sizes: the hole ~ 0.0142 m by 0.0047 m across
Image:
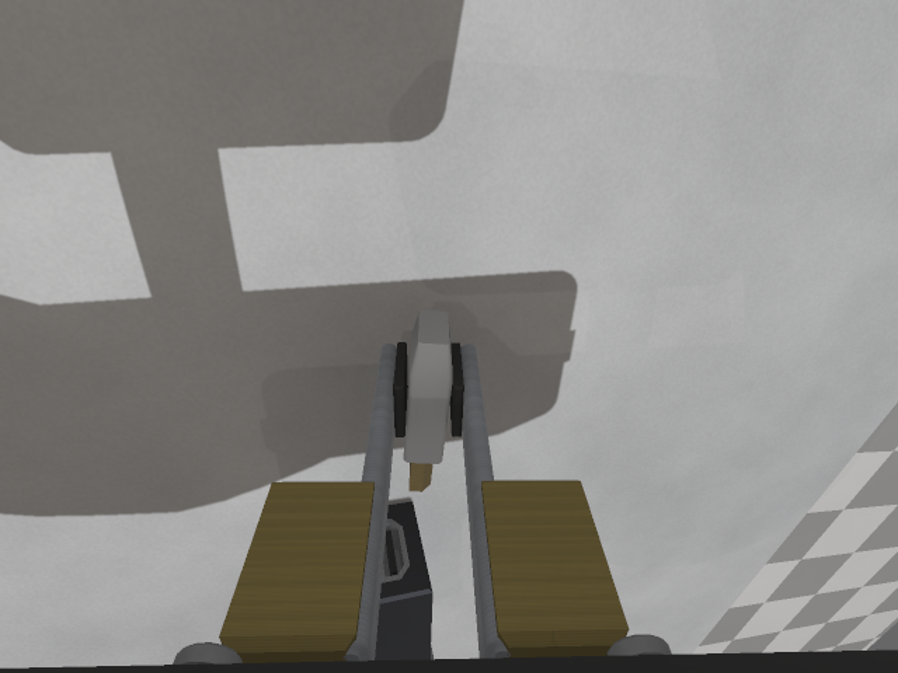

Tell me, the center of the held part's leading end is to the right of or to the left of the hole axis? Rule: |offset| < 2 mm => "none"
Right
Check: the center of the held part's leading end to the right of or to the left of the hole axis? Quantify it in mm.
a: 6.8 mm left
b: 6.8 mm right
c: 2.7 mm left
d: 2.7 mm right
b
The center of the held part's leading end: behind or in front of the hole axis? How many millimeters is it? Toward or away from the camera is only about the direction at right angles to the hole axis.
1.6 mm behind
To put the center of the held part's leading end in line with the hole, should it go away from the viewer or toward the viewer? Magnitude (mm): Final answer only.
1.6 mm toward
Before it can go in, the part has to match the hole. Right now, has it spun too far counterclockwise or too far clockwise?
clockwise
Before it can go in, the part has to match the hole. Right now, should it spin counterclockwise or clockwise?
counterclockwise
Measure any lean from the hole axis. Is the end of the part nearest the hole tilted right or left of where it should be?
left
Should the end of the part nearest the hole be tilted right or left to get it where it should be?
right
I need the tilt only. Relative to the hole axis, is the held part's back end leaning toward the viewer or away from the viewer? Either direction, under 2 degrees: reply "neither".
neither
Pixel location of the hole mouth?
(391, 548)
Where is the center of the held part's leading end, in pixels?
(420, 466)
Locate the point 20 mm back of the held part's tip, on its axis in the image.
(427, 394)
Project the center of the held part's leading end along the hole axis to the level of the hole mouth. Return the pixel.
(419, 540)
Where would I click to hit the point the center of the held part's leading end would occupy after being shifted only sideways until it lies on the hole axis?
(388, 473)
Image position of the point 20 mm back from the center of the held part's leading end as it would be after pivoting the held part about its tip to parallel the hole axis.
(421, 394)
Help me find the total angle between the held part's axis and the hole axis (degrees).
3
